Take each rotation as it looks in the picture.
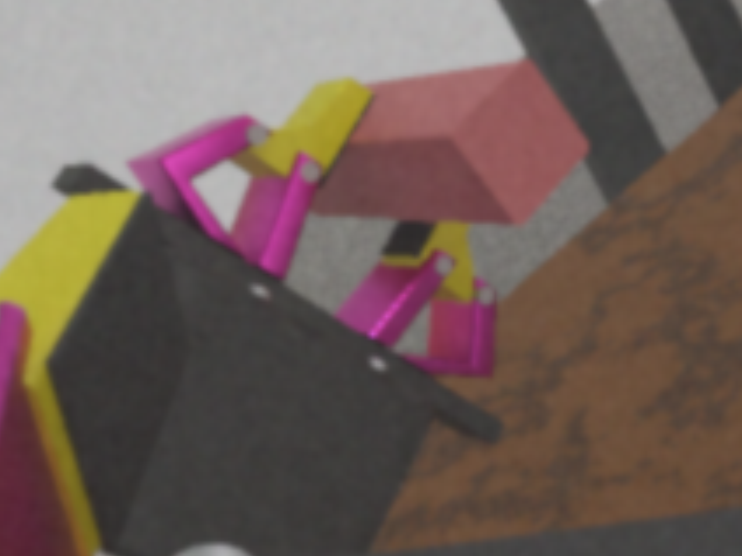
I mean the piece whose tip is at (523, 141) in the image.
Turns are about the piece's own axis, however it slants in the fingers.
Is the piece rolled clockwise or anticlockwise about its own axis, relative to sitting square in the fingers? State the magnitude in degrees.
16 deg clockwise
